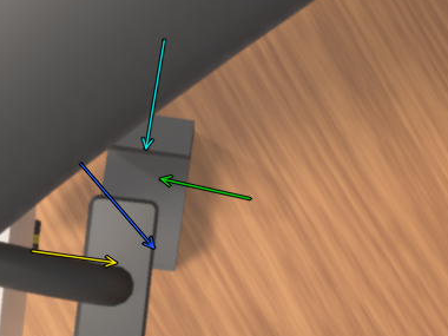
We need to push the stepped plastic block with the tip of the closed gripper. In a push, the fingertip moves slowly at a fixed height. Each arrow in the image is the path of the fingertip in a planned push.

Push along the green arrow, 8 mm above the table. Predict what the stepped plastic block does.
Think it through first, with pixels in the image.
The push goes from [250, 198] to [161, 179].
In the image, it goes mostly left.
The center of mass is at [145, 175].
The push's line passes through the center of mass.
Pushing left, through the center of mass, slides it with almost no turn.
Answer: It slides along with almost no turn.
